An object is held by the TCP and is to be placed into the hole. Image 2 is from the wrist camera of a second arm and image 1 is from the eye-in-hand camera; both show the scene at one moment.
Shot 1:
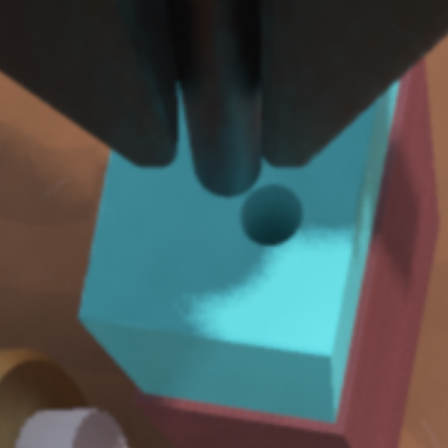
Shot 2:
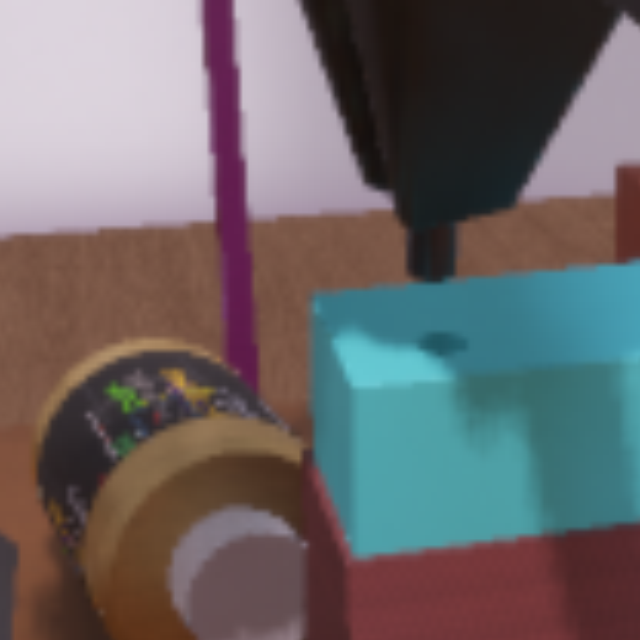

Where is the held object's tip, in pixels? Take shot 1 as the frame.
(227, 162)

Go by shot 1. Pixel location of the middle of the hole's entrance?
(271, 215)

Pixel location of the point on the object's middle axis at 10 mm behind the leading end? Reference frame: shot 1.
(220, 85)

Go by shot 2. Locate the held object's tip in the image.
(431, 269)

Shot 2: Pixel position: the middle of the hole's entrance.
(441, 343)

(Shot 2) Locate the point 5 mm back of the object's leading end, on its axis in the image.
(432, 235)

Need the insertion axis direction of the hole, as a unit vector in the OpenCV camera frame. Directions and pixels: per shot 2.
[-0.01, 0.85, 0.53]

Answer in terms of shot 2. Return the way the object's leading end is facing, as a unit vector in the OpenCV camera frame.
[-0.03, 0.78, 0.62]

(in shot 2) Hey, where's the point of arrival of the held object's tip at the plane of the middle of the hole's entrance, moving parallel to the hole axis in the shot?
(429, 334)

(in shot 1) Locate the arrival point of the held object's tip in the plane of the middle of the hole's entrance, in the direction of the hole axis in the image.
(242, 218)

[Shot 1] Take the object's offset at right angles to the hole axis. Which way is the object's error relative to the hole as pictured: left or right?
Left

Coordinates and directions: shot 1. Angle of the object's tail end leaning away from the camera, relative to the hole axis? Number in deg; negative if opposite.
-3

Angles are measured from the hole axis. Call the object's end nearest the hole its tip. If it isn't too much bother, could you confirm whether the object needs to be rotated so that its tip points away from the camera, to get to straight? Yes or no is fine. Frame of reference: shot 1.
No

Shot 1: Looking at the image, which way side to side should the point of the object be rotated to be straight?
Right

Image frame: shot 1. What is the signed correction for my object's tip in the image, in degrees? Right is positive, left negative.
6°

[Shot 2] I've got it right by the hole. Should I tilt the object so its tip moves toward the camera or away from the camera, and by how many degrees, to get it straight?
Tip toward the camera, 7°

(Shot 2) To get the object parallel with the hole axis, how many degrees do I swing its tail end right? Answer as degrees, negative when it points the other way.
-1

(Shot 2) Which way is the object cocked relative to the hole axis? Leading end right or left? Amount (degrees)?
1° left
